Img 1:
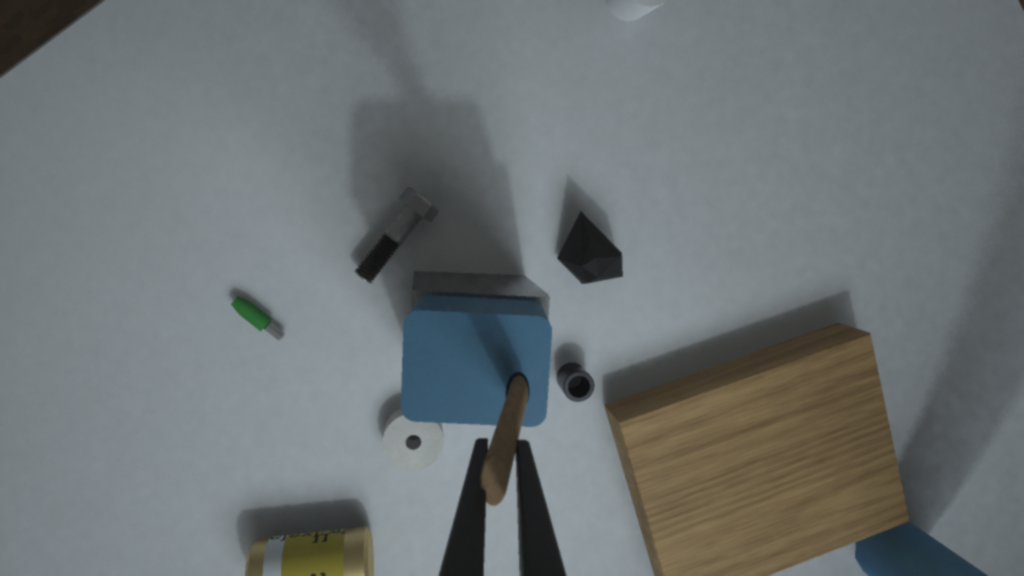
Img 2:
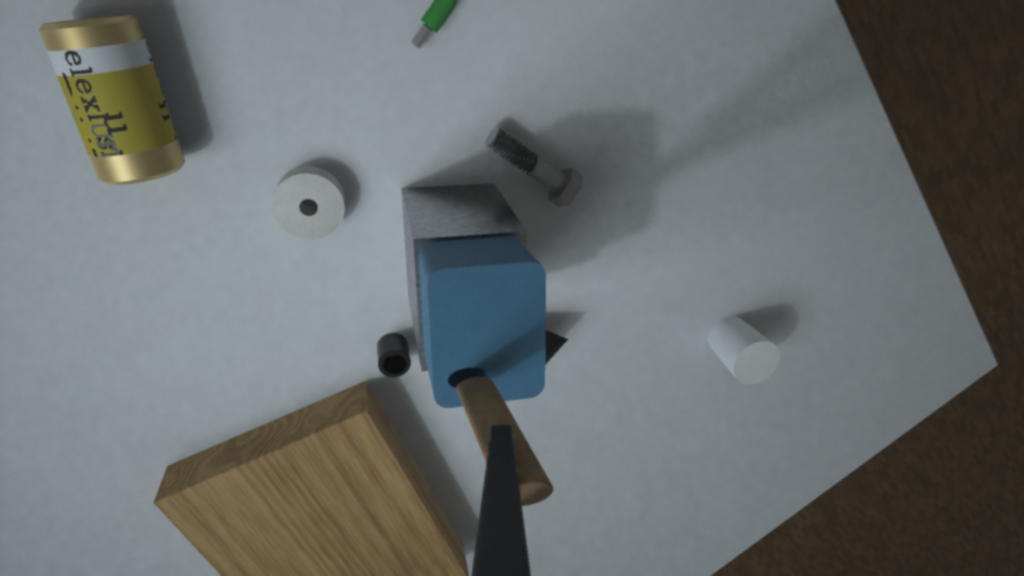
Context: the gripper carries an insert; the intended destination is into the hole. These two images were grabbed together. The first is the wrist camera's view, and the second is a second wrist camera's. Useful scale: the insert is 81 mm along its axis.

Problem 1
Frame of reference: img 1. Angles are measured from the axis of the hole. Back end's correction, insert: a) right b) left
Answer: a
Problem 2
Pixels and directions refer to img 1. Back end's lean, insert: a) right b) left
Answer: b
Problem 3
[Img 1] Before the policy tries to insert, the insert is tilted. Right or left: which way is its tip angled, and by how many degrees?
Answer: Right, 7 degrees
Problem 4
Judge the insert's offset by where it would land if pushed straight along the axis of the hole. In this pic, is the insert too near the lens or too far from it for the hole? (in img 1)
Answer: Too near
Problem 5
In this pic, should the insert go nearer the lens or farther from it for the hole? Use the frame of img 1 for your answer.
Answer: Farther
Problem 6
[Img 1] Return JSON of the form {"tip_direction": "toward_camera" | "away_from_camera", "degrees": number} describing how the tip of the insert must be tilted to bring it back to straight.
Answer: {"tip_direction": "toward_camera", "degrees": 2}
